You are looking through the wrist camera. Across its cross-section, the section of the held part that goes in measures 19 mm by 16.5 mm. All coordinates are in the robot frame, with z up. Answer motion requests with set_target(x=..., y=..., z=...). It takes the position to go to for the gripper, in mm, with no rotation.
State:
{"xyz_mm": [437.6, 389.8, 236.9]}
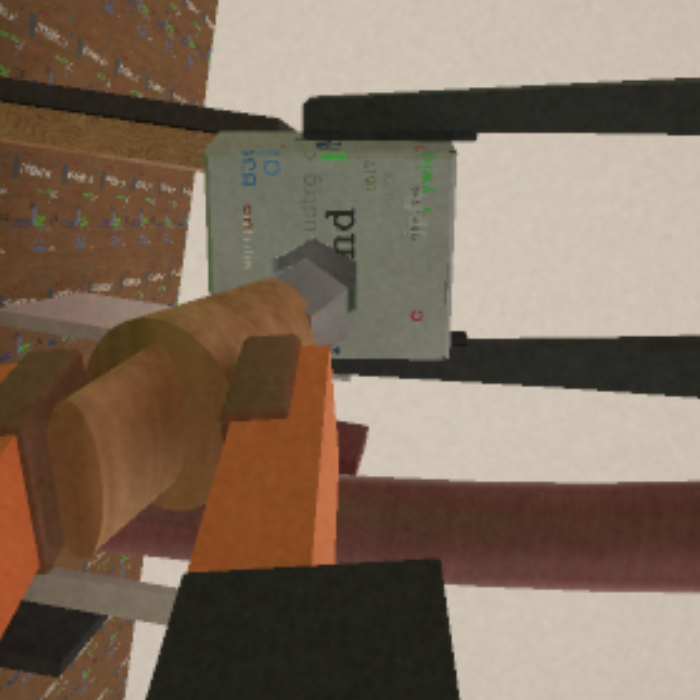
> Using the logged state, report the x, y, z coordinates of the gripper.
[437.6, 389.8, 236.9]
